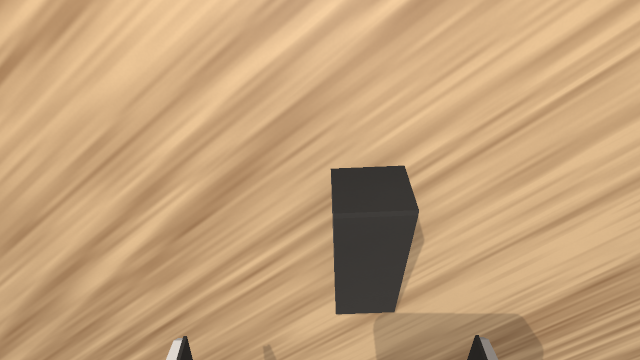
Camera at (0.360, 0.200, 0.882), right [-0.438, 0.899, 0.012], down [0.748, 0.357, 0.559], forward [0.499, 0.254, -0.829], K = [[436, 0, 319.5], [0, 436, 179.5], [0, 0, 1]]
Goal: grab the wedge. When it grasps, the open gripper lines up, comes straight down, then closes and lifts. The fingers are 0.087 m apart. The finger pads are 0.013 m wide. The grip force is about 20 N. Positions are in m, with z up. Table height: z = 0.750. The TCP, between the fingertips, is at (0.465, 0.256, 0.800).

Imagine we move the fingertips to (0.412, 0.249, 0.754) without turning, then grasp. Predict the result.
The fingers miss it, and close on air.
